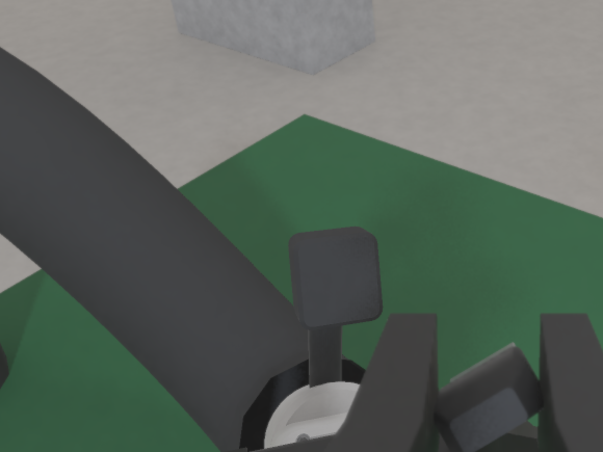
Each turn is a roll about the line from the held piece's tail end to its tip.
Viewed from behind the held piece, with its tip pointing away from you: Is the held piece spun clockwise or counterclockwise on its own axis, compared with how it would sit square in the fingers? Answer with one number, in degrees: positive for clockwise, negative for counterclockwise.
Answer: -30
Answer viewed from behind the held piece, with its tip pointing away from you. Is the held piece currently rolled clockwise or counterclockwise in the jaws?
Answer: counterclockwise
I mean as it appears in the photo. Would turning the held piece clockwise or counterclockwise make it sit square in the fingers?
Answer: clockwise
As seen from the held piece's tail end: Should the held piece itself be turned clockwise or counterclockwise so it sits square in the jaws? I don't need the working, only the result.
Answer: clockwise
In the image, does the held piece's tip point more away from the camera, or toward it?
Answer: away
